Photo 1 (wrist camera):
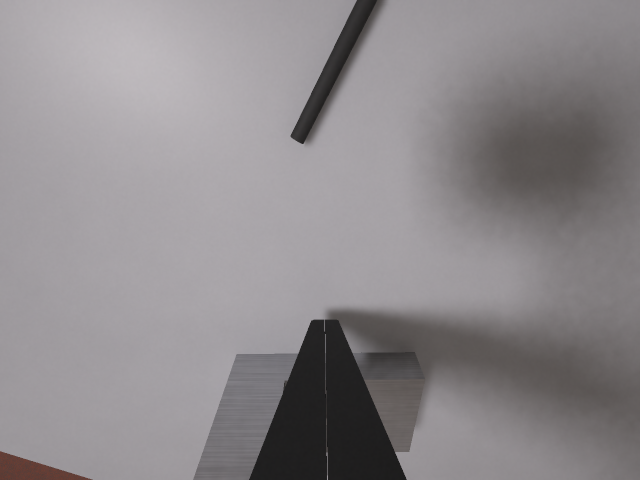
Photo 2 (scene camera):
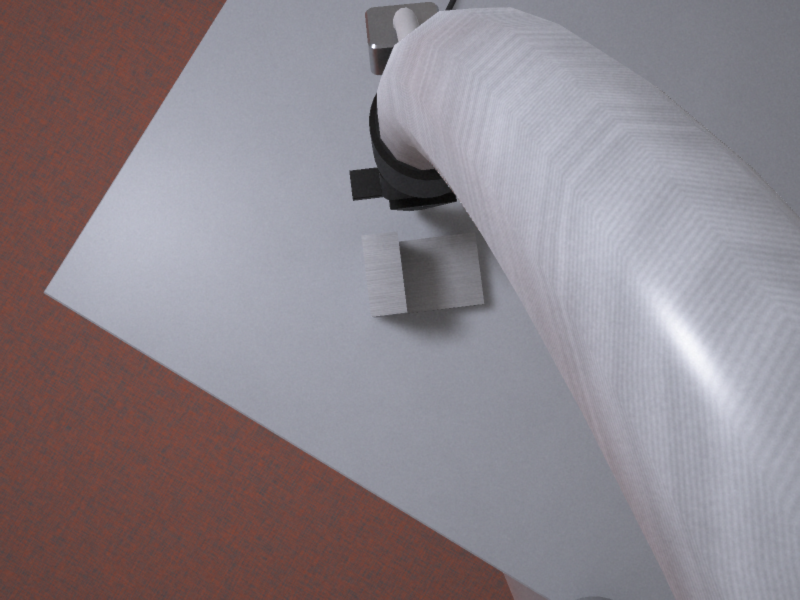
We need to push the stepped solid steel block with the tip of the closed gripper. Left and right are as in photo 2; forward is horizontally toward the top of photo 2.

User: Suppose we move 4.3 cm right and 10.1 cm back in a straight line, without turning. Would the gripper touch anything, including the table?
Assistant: Yes
